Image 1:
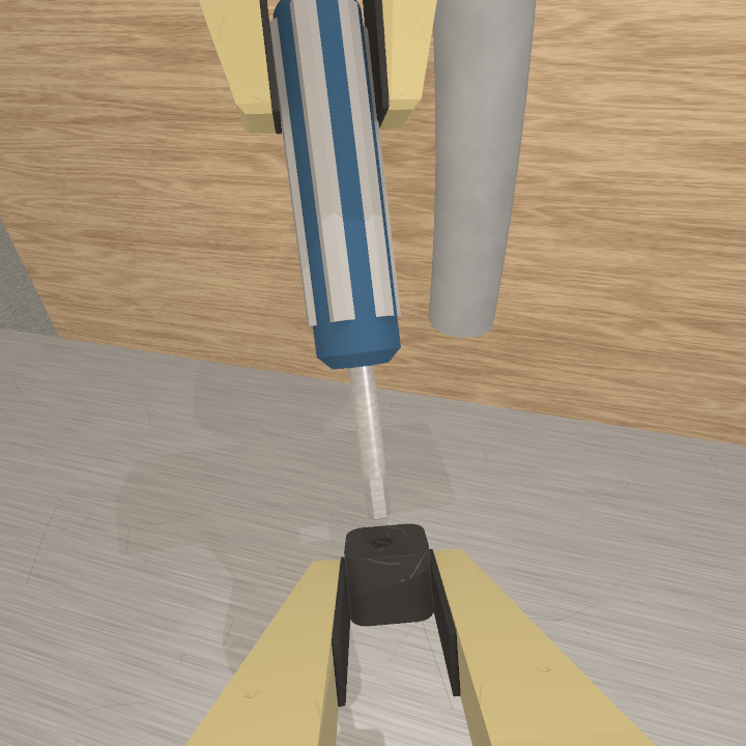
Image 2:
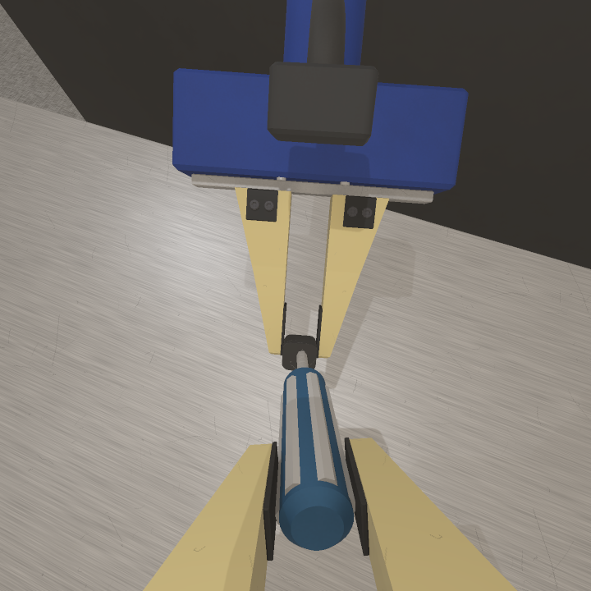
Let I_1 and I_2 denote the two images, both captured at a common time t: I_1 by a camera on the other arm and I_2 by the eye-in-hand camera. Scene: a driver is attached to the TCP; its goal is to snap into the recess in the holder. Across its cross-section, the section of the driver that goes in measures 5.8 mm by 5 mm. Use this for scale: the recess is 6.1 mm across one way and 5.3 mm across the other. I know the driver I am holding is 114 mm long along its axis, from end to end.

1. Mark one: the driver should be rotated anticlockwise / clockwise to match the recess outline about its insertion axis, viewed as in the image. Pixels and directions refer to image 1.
clockwise
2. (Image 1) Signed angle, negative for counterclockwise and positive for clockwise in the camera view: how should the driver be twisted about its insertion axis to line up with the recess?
8°
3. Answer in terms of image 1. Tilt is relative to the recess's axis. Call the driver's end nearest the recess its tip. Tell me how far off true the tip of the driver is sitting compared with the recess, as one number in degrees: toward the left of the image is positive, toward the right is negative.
-2°
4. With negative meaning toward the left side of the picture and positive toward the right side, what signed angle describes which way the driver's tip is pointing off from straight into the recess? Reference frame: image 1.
+2°
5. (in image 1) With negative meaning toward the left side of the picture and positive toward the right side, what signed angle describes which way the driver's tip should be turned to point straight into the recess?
-2°
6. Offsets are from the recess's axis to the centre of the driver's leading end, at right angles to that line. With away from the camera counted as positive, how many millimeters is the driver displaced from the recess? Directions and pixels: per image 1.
-3.8 mm
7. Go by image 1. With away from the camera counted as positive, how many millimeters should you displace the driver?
3.8 mm
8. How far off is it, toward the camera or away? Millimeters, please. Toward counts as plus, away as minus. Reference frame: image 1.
+3.8 mm
